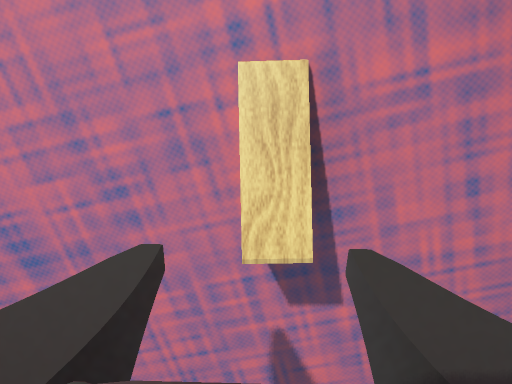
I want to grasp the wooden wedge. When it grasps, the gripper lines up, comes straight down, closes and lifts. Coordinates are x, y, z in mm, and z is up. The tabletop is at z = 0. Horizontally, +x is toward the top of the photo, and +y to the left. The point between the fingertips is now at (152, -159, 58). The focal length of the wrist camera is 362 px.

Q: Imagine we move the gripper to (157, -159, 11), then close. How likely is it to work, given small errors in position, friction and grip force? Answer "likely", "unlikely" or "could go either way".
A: likely

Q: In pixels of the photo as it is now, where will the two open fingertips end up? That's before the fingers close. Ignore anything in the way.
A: (193, 177) and (323, 180)

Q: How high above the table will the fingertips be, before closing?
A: 11 mm

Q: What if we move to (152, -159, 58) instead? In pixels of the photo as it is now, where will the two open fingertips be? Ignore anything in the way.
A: (163, 255) and (347, 259)

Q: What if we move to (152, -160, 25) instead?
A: (189, 204) and (329, 207)

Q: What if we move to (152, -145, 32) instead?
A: (141, 214) and (288, 218)

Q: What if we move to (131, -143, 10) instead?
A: (158, 234) and (278, 237)
